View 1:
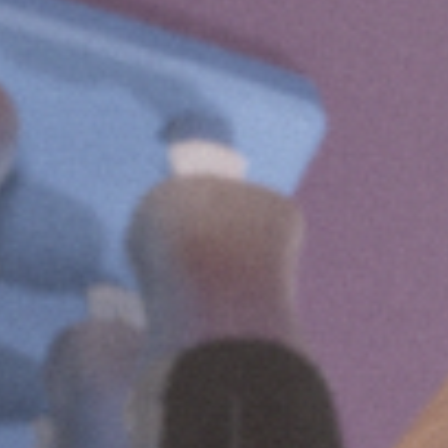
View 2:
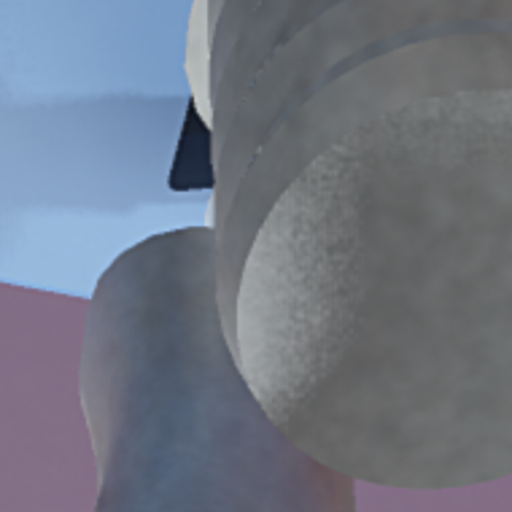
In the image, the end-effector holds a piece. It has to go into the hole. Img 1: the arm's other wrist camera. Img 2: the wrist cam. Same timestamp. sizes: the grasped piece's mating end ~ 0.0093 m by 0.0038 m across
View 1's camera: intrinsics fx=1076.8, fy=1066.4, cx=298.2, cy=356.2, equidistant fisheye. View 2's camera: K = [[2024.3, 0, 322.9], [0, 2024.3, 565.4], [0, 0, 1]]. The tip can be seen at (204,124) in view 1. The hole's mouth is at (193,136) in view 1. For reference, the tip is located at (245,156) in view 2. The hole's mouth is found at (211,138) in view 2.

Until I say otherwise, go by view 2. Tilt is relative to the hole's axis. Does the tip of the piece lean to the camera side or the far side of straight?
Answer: It leans to the camera side, by 2°.
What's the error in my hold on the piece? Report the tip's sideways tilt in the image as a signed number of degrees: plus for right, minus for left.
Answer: 4°
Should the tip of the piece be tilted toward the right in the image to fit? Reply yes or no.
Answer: no
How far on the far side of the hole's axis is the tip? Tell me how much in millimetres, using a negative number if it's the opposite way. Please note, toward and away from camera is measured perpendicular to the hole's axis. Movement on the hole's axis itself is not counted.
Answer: +1.4
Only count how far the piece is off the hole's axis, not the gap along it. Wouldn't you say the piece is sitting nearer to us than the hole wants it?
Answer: No
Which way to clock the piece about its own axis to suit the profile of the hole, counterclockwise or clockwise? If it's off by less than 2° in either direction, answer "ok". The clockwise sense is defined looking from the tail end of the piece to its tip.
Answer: clockwise
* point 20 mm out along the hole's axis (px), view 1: (195,223)
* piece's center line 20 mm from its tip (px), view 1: (211,219)
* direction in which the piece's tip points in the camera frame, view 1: [-0.11, -0.76, 0.65]
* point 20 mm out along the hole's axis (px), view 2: (218,304)
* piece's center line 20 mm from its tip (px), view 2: (234,330)
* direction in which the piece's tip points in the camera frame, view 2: [0.01, -0.72, 0.69]
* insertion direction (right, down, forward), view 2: [-0.06, -0.70, 0.71]
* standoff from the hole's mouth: 0.4 mm
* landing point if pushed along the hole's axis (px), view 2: (245,153)
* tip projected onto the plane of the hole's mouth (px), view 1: (204,123)
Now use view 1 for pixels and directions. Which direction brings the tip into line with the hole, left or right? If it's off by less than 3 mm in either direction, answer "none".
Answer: none
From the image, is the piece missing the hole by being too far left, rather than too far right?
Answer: No
